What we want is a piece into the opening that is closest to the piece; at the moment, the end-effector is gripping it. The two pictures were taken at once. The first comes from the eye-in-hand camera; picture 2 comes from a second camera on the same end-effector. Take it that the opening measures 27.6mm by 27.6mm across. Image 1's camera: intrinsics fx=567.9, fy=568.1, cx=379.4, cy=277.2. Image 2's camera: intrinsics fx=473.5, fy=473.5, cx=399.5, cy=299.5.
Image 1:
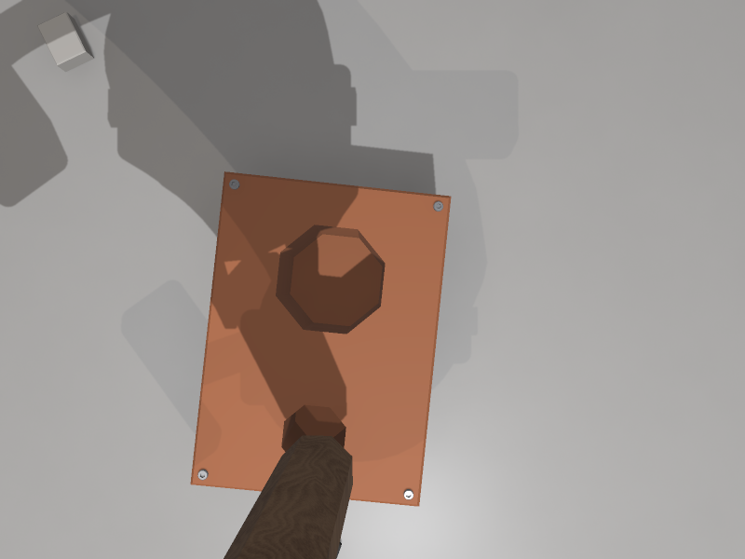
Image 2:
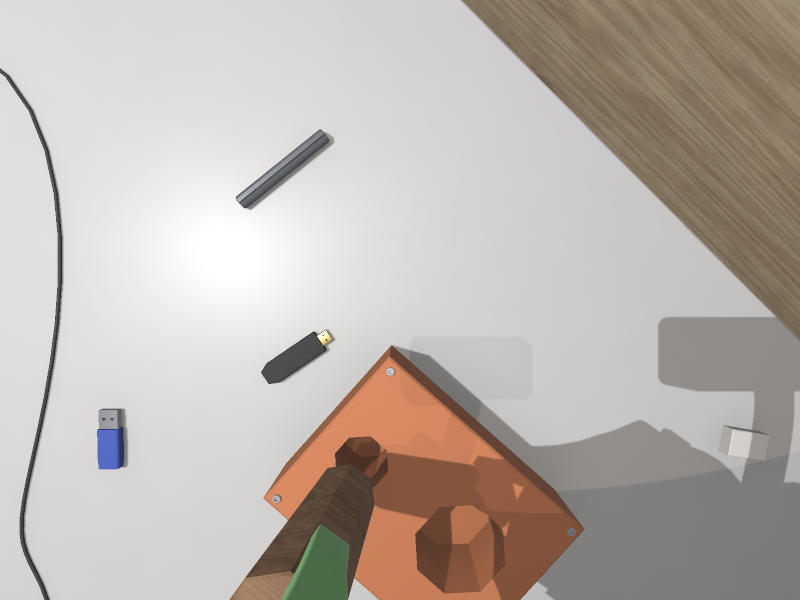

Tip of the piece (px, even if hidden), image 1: (317, 469)
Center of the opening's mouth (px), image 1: (313, 437)
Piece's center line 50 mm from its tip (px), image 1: (289, 541)
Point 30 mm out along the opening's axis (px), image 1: (306, 458)
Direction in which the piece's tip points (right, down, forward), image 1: [0.06, -0.09, 0.99]
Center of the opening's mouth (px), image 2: (361, 462)
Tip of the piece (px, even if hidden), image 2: (343, 495)
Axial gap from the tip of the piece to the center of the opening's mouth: 35.0 mm
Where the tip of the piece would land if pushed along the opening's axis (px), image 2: (352, 466)
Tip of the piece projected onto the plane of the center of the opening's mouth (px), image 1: (324, 443)
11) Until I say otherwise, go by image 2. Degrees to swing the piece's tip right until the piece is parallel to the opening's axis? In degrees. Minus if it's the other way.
-4
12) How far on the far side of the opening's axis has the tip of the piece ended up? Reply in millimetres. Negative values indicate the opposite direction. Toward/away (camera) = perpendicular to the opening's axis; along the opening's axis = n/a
3.3
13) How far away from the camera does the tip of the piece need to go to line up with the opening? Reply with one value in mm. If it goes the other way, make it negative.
-3.3
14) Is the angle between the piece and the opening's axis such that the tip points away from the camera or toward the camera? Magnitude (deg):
Away, 6°
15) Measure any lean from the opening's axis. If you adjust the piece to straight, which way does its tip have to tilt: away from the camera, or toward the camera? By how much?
Toward the camera, 6 degrees
